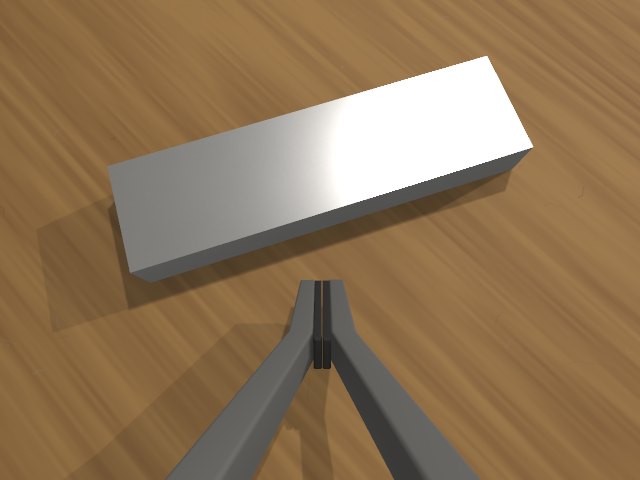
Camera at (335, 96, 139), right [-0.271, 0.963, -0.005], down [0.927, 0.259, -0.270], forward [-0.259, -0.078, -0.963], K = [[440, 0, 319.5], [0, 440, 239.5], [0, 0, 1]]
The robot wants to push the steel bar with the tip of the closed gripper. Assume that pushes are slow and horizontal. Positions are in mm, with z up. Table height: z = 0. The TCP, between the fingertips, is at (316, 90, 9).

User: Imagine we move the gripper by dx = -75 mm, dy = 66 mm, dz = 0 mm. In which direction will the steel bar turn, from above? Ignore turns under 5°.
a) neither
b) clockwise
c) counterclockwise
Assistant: a

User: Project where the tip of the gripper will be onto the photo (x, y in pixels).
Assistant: (574, 129)

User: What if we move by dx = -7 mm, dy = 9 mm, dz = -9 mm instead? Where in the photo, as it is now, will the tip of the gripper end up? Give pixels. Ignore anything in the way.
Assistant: (354, 282)

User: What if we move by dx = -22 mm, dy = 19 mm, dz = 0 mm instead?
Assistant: (399, 241)

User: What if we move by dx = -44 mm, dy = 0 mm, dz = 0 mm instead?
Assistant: (358, 161)
